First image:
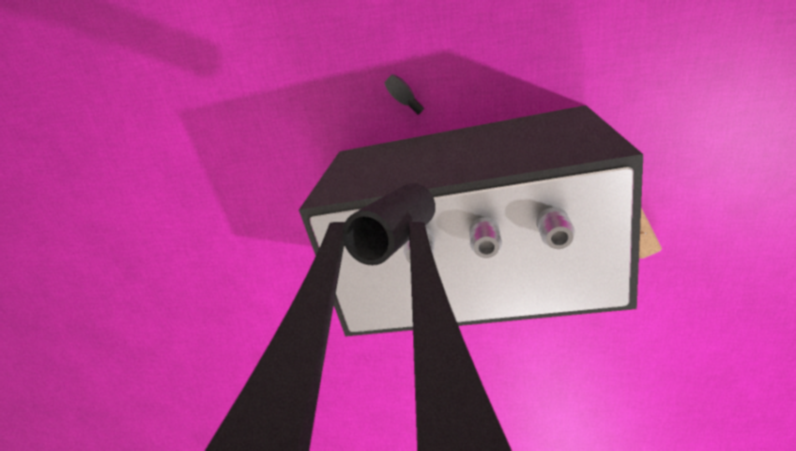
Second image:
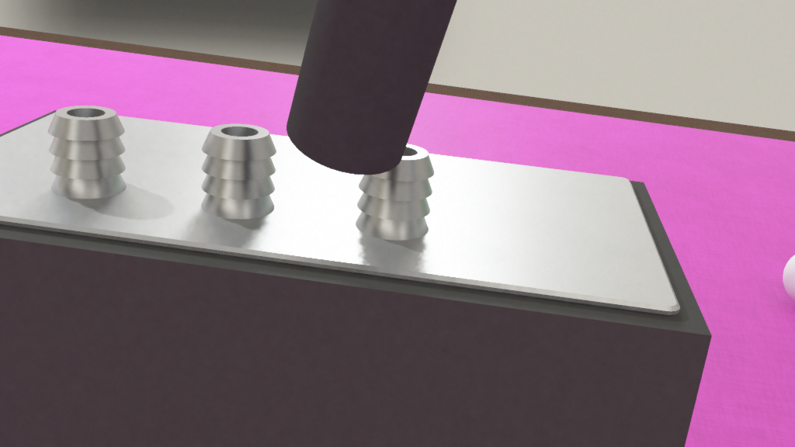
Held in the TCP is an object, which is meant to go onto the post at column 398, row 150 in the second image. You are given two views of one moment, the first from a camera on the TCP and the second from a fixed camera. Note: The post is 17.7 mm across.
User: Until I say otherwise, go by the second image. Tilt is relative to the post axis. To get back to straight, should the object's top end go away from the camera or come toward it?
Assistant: Away
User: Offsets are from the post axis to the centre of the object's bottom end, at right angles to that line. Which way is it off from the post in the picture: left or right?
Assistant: Left
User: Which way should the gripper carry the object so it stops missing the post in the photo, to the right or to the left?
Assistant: It should carry it to the right.
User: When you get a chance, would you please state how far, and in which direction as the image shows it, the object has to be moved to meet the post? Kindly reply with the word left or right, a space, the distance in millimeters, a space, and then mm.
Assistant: right 11 mm
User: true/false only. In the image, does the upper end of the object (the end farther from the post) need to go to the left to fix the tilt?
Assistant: true
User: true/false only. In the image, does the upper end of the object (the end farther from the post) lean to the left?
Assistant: false
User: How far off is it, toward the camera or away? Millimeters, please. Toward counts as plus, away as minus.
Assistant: +36 mm
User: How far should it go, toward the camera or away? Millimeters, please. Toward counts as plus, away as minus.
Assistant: -36 mm
